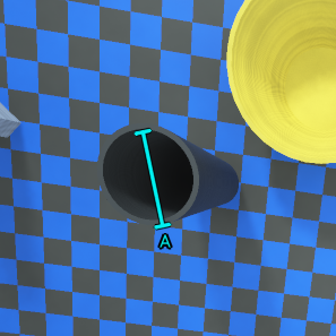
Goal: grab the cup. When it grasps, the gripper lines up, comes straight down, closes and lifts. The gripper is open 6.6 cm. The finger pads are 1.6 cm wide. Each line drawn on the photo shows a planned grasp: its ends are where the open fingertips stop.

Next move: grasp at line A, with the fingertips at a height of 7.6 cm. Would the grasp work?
Yes
